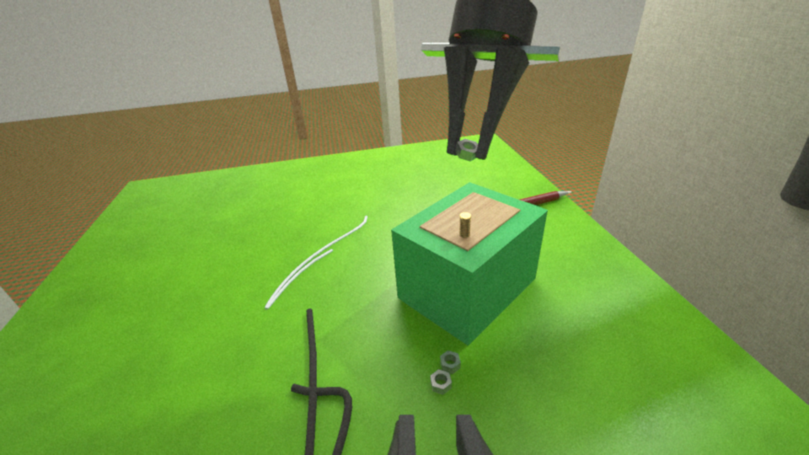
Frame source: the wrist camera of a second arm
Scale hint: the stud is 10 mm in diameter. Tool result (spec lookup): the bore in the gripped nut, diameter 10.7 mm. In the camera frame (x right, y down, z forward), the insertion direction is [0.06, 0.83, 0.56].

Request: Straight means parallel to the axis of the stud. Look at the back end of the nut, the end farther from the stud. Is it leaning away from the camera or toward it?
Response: Toward it

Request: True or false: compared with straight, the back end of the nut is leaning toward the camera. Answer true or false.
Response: true

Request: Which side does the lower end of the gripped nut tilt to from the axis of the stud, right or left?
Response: Left

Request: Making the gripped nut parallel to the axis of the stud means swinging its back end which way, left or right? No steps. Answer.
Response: Left
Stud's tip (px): (465, 215)
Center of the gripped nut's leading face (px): (466, 154)
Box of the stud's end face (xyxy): [459, 212, 471, 218]
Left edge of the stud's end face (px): (459, 215)
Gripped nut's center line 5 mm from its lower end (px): (467, 149)
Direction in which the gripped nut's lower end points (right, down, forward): [-0.16, 0.68, 0.71]
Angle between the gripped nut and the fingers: 39°
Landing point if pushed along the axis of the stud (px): (463, 216)
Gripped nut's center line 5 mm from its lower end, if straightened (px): (466, 148)
